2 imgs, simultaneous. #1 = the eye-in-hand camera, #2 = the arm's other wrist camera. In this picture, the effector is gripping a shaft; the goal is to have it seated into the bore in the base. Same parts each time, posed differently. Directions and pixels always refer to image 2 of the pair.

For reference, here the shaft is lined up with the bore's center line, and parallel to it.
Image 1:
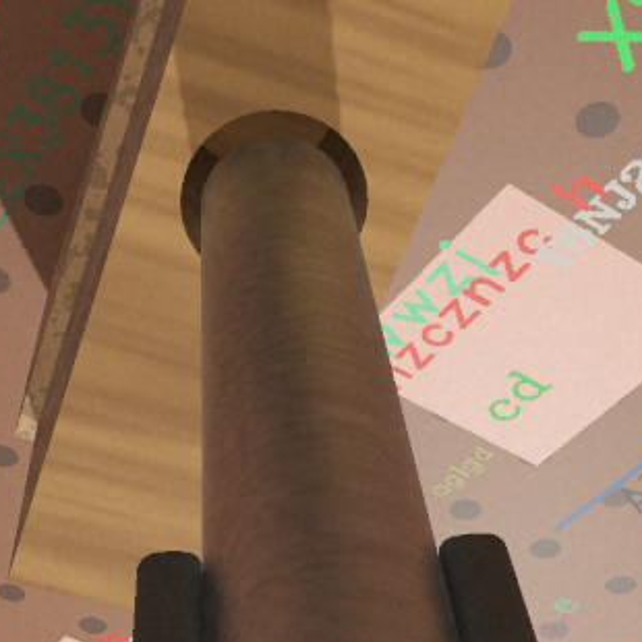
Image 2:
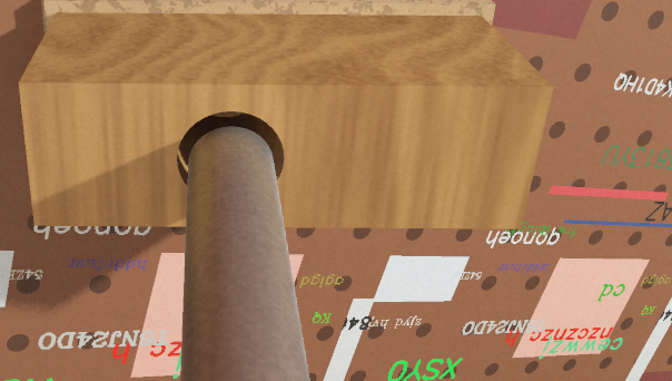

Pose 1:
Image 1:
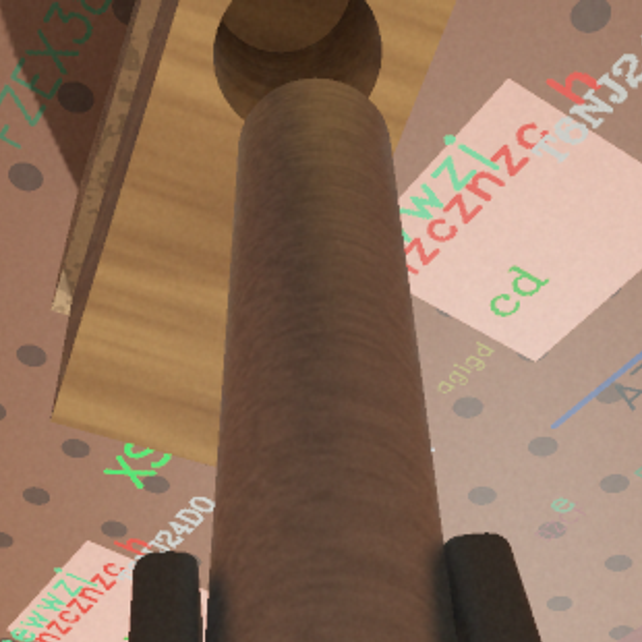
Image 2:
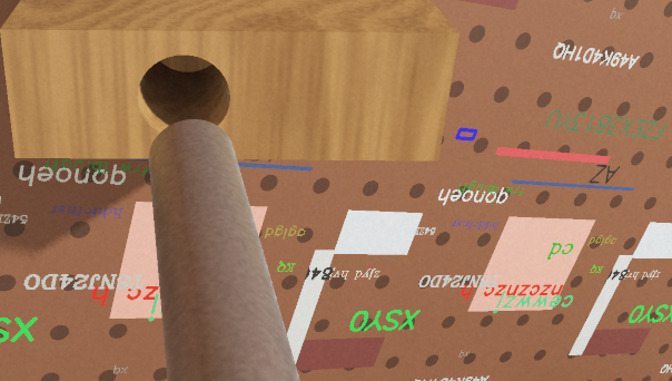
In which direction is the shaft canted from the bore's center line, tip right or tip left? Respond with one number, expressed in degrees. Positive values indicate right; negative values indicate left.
-6
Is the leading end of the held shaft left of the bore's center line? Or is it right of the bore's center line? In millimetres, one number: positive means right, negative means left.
+2
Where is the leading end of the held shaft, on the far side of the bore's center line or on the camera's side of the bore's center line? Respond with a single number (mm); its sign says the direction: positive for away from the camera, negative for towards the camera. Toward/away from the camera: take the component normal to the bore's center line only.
-1
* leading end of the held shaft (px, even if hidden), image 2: [190, 153]
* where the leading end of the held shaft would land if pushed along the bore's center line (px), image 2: [192, 94]
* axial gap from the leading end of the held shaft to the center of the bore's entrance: 28 mm

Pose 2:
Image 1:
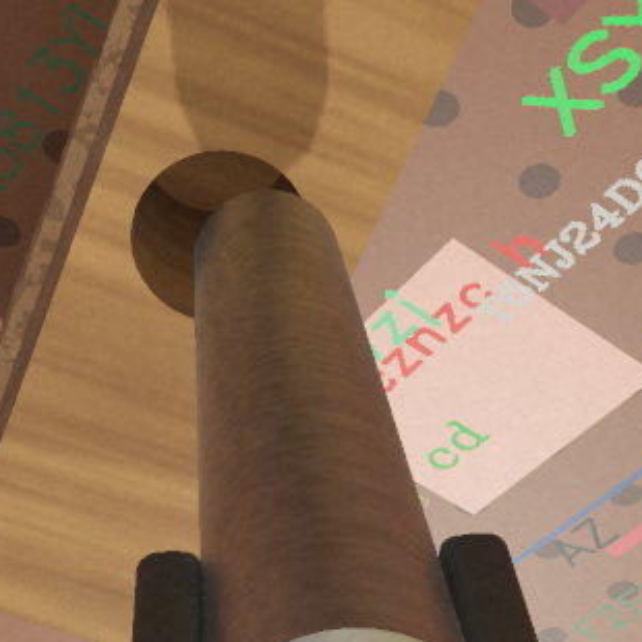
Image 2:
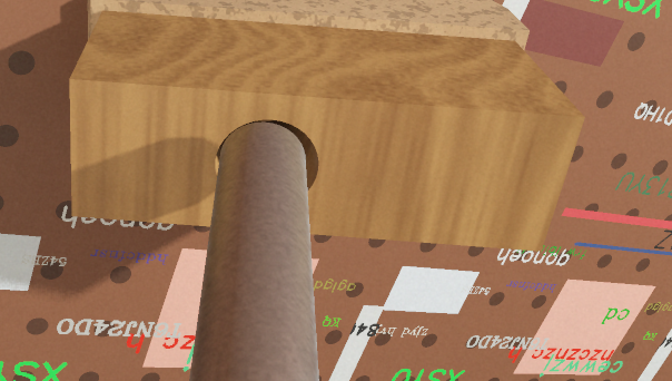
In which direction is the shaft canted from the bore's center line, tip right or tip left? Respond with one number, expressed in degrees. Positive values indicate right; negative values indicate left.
+3
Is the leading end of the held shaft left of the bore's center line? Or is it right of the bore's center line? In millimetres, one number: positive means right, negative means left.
-1
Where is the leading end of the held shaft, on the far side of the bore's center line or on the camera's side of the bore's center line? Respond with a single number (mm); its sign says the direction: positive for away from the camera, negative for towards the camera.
-5
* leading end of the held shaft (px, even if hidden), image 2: [262, 156]
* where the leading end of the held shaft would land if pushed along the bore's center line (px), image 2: [261, 144]
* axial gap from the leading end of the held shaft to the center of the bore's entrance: 5 mm

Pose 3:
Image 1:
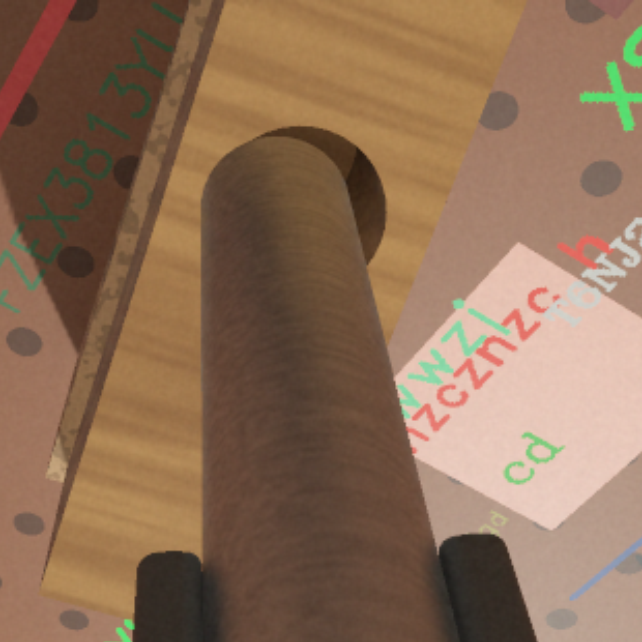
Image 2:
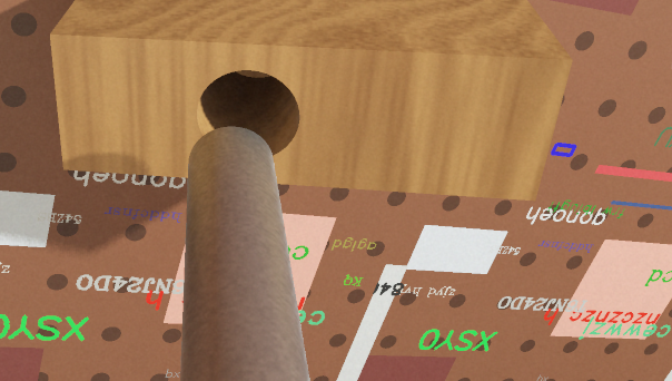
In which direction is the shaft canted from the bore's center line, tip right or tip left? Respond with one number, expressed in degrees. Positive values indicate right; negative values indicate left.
-6
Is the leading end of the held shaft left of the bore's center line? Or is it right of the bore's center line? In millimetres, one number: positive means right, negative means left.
-2
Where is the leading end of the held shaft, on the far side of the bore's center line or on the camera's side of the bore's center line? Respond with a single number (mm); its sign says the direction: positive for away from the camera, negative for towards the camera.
+5
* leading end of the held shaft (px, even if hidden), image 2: [230, 160]
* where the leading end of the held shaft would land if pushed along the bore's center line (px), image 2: [234, 134]
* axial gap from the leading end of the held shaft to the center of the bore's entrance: 10 mm

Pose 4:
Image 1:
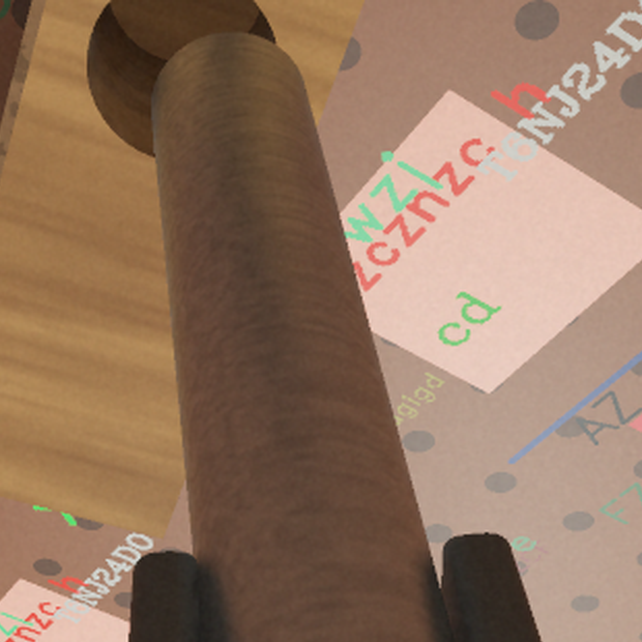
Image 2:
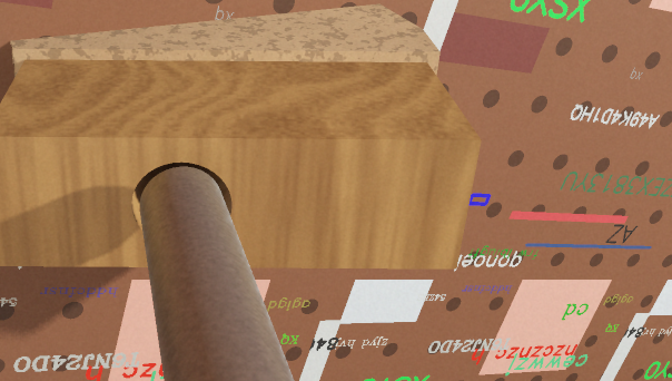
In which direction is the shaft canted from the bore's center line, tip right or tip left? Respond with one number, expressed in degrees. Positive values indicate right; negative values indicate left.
-8
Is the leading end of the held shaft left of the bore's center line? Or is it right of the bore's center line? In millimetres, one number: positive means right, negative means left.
0
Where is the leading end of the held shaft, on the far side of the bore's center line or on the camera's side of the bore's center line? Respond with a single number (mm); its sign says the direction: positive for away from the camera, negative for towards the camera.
-5
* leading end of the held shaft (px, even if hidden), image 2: [180, 201]
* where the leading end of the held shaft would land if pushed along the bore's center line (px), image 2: [181, 185]
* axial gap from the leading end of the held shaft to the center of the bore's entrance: 6 mm

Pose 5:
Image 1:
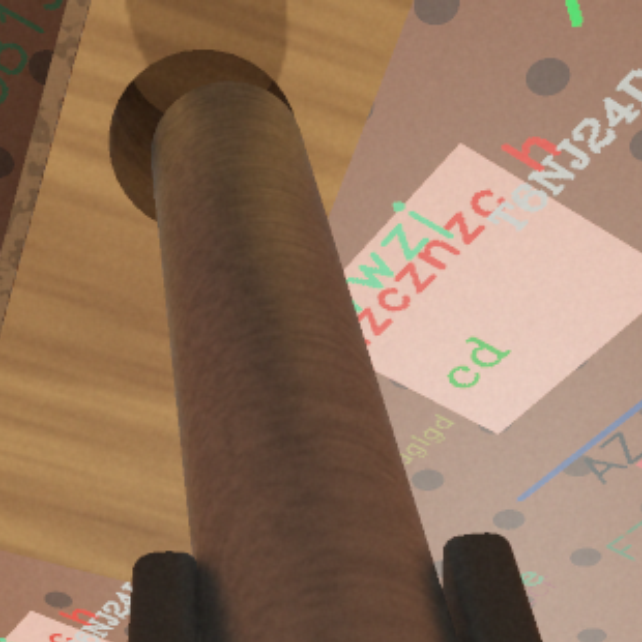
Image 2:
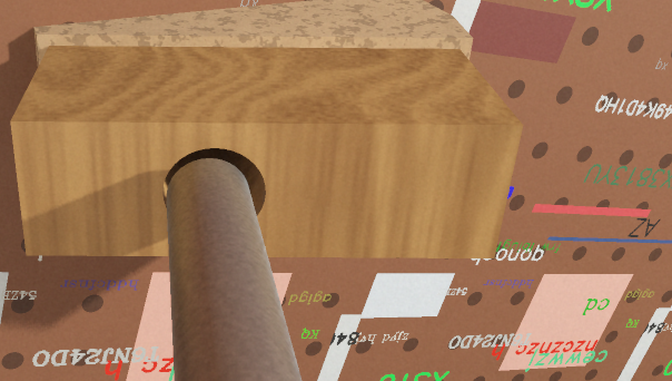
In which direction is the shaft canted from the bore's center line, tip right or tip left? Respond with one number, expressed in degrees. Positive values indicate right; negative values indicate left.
-4
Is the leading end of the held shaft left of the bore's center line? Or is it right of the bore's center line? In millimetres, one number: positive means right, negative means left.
-1
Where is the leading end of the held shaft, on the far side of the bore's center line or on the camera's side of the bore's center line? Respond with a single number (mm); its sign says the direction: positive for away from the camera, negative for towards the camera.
-2
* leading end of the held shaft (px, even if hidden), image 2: [207, 193]
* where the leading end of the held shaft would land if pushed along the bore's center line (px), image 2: [207, 184]
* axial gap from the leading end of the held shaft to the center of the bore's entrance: 3 mm
